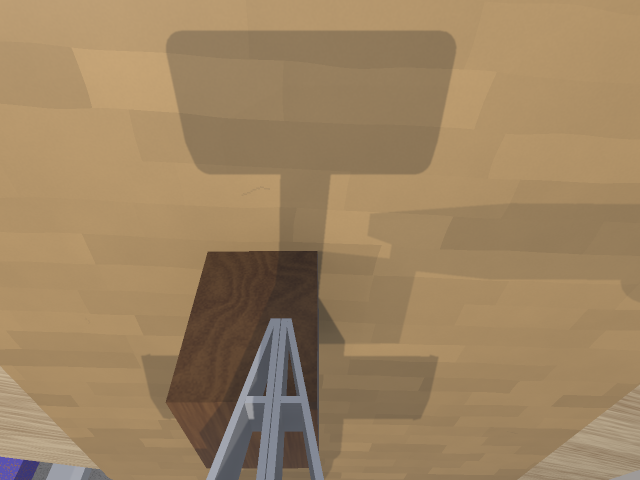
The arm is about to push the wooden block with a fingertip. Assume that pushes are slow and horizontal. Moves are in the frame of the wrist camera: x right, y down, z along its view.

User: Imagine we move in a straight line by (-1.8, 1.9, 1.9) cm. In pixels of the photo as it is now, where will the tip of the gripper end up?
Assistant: (233, 375)

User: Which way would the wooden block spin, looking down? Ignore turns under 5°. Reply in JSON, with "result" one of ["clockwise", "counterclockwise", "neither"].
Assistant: {"result": "counterclockwise"}
